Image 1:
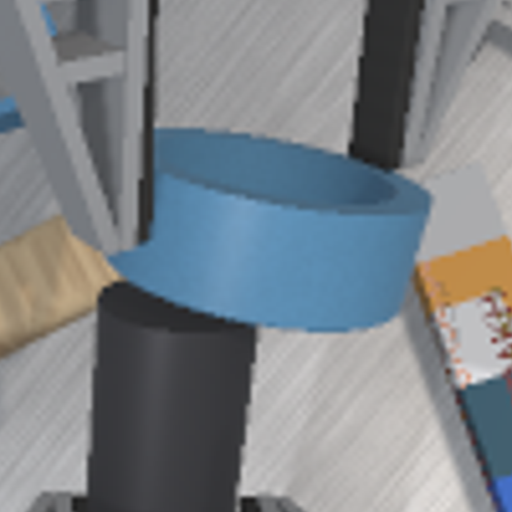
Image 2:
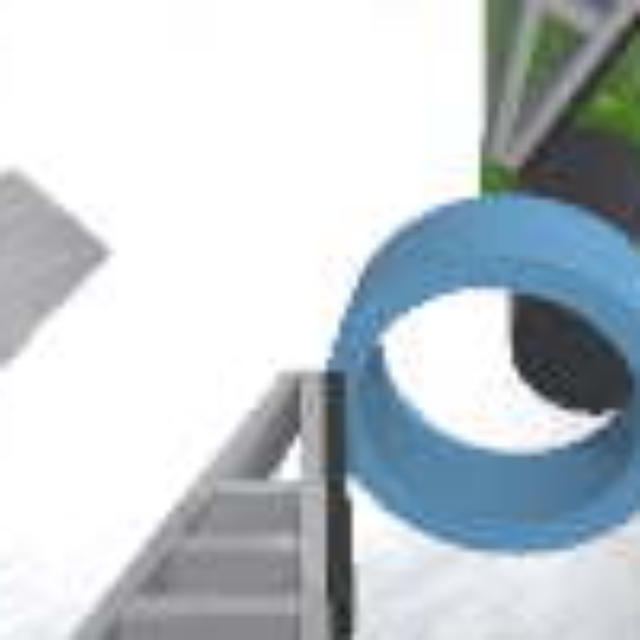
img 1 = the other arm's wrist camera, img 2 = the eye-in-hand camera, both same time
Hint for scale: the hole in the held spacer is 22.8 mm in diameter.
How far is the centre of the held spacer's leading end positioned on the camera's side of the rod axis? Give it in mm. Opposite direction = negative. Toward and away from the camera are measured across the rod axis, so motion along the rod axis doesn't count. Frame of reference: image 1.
-4.5

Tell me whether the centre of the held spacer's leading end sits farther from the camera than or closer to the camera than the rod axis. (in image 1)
Farther

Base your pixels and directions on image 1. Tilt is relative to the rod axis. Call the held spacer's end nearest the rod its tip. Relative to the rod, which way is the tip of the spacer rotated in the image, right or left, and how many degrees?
Left, 6 degrees

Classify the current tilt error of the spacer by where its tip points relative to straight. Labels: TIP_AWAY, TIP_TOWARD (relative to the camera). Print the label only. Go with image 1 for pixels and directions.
TIP_TOWARD

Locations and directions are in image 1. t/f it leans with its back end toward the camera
false
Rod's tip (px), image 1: (178, 301)
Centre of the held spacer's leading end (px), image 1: (249, 274)
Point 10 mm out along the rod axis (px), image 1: (188, 198)
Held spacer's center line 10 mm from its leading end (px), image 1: (273, 173)
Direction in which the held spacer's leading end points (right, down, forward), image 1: [-0.14, 0.90, 0.42]
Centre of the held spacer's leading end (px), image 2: (510, 343)
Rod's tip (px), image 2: (598, 344)
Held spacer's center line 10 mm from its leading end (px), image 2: (499, 408)
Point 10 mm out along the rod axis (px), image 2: (606, 414)
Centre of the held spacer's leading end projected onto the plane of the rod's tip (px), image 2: (510, 332)
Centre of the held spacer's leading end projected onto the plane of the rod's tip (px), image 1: (247, 291)

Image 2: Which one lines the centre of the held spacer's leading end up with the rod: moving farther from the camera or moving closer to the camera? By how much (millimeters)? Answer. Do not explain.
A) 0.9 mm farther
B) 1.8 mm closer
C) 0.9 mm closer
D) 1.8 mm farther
D

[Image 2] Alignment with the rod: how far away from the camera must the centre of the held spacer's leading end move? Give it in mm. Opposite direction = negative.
1.8

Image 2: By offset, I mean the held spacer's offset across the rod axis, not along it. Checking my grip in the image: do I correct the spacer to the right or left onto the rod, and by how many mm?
Right, 7.6 mm

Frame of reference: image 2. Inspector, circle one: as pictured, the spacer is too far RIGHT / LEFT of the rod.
Left
